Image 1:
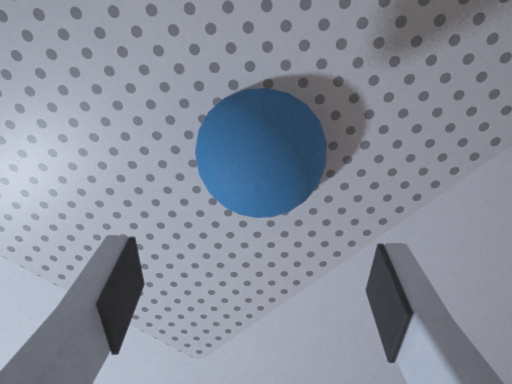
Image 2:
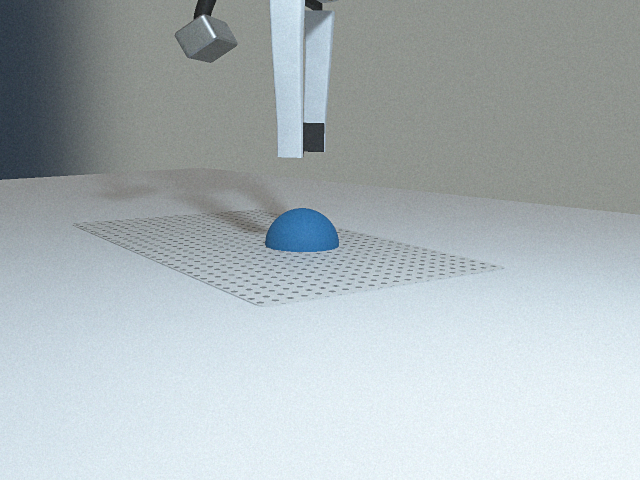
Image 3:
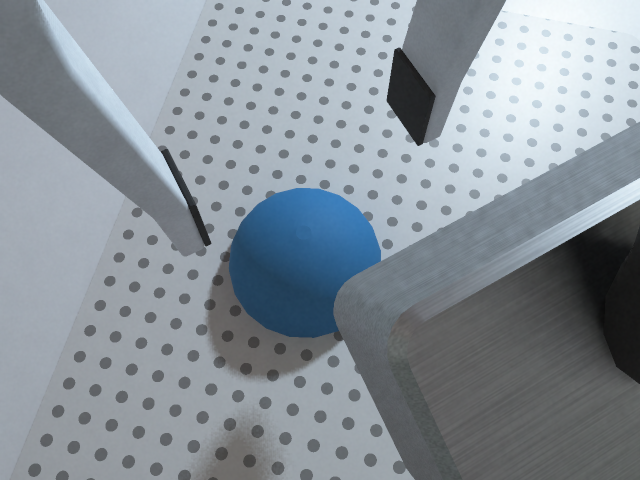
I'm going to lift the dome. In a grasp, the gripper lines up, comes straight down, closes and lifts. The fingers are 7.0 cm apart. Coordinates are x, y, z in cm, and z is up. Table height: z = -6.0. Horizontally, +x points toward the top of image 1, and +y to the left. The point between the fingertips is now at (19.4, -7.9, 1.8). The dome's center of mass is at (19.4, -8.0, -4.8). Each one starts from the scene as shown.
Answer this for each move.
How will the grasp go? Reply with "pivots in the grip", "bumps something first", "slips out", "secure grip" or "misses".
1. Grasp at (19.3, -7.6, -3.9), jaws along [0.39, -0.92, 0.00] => slips out
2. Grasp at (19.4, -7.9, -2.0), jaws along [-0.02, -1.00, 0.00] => misses
